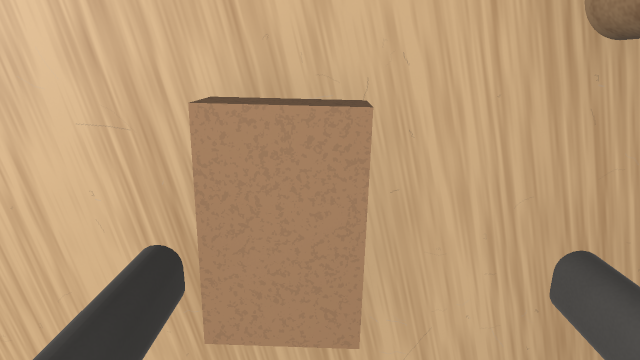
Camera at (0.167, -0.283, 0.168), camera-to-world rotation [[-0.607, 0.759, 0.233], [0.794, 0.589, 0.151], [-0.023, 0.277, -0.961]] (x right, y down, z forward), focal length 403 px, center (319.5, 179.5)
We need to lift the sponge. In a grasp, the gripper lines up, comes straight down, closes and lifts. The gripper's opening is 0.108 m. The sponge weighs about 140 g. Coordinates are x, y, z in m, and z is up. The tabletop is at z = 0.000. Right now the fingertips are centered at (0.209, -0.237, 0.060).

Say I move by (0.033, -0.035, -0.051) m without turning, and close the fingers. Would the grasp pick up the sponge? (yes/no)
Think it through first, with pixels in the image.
Open fingertips: (116, 223) and (369, 226)
Their height above the table: 0.010 m
Way in: clear.
The fingers overlap it by 0.018 m from their tips.
Width at the pads: 0.063 m
Once gripped, the pads press on it head-on.
Weight: about 140 g
Center of mass: (285, 222), 0.004 m horizontally from the middle of where it's gripped
The pads can hold that.
Answer: yes
